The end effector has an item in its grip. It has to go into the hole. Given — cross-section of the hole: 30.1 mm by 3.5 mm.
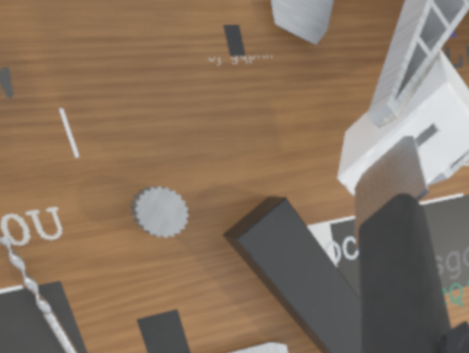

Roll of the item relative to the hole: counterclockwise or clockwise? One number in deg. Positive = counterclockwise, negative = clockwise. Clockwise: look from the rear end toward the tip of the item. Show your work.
Across its tip, its midline runs from (363, 173) to (404, 137)
Matched to the hole, that would run from (363, 173) to (404, 137)
So it's rolled about 0°
So: 0

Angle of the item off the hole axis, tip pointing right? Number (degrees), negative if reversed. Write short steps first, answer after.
Tip at (383, 155)
50 mm back along its center line: (390, 219)
If it were straight, that would be at (381, 220)
The difference has a component of 9.6 px right
At about 3.37 px/mm, that's 9.6 / 3.37 = 2.8 mm
Its rear end leans asin(2.8 / 50) = 3° that way, so its tip points left
So: -3

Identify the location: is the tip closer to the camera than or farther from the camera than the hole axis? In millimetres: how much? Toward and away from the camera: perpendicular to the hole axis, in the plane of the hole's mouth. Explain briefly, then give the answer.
Tip at (383, 155), hole at (404, 154)
Gap along the axis ≈ 5.9 mm
Pushed straight in, it lands at (383, 149)
Its miss has a component of 5.0 px closer to the camera
Scale that way ≈ 2.68 px/mm
Offset = 5.0 / 2.68 = 1.9 mm
So: 1.9 mm closer

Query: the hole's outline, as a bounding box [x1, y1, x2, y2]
[371, 123, 438, 183]

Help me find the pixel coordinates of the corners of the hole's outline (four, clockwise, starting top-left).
(371, 176), (432, 123), (438, 131), (377, 183)

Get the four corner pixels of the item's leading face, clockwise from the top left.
(362, 173), (403, 136), (404, 137), (363, 174)

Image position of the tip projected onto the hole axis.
(404, 160)

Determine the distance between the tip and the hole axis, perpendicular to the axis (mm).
8.0
